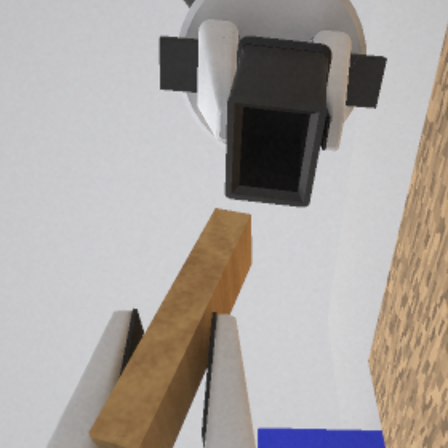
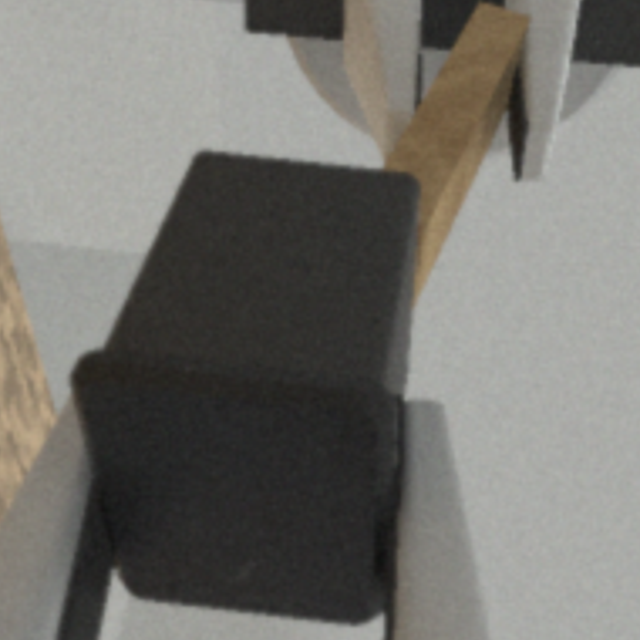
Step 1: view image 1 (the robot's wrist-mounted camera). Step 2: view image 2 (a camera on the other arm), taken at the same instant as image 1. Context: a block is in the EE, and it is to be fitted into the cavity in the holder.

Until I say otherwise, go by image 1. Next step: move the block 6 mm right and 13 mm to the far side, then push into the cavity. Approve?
No. That move goes the wrong way. Swing the block's tail end 11° right, pivoting on its tip. Roll it 5° clockwise, as seen from its tail end. Move the block 6 mm right and 13 mm to the near side. Then push it straight in.
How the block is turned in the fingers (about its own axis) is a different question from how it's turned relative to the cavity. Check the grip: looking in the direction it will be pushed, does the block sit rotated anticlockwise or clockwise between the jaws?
It sits rotated anticlockwise between the jaws.
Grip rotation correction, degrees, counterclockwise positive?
-3°
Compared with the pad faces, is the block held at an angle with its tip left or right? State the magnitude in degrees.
right, 15°
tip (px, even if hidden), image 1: [235, 235]
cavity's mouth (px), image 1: [271, 156]
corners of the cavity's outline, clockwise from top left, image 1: [242, 110], [310, 118], [297, 196], [238, 189]
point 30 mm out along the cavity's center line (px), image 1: [261, 229]
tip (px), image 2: [386, 262]
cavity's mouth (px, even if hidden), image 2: [308, 276]
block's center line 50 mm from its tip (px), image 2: [477, 87]
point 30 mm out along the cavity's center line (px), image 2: [348, 136]
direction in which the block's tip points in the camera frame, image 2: [-0.28, 0.63, -0.72]
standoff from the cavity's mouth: 19 mm
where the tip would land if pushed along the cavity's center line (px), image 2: [366, 359]
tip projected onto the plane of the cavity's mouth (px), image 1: [243, 191]
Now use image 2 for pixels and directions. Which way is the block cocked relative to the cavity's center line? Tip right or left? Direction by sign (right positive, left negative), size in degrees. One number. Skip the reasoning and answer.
-11
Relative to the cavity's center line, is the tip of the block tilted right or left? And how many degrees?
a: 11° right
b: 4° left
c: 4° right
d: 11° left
d
